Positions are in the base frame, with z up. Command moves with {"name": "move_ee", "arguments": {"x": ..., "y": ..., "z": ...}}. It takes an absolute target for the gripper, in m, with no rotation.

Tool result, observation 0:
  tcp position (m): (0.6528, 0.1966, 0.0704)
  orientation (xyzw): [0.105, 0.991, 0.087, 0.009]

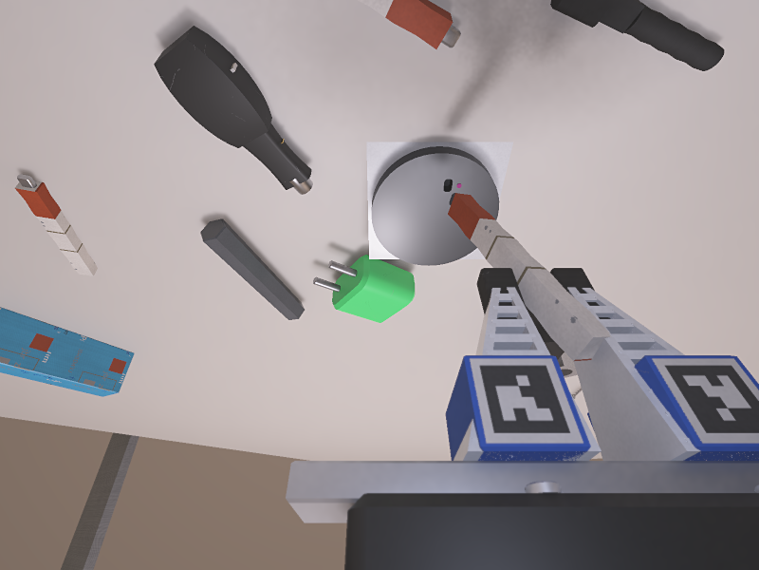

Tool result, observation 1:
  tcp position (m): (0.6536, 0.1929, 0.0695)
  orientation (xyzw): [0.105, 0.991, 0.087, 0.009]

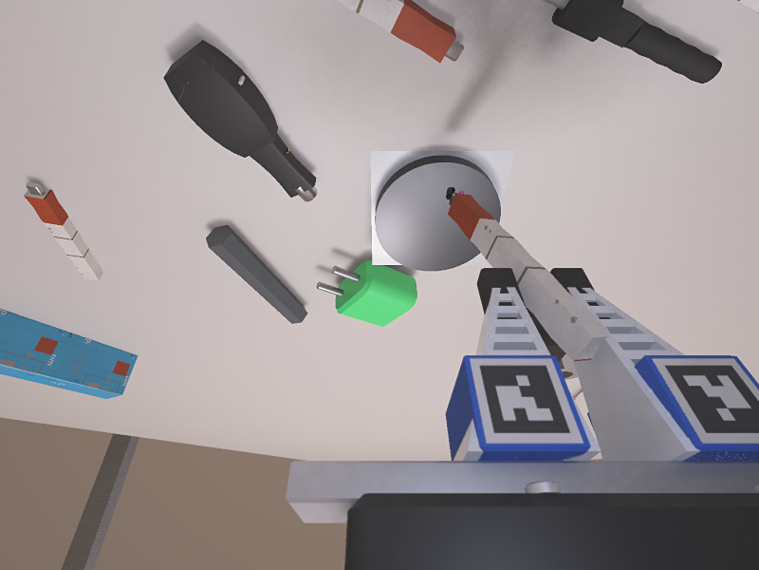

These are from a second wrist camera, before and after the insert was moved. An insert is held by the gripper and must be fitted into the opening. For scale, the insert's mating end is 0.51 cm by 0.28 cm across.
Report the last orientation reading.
[0.105, 0.991, 0.087, 0.009]

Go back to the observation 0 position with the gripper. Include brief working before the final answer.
Now at (0.6536, 0.1929, 0.0695)
Move by (-0.0008, 0.0037, 0.0009)
x: 0.6536 - 0.0008 = 0.6528
y: 0.1929 + 0.0037 = 0.1966
z: 0.0695 + 0.0009 = 0.0704
So: {"name": "move_ee", "arguments": {"x": 0.6528, "y": 0.1966, "z": 0.0704}}
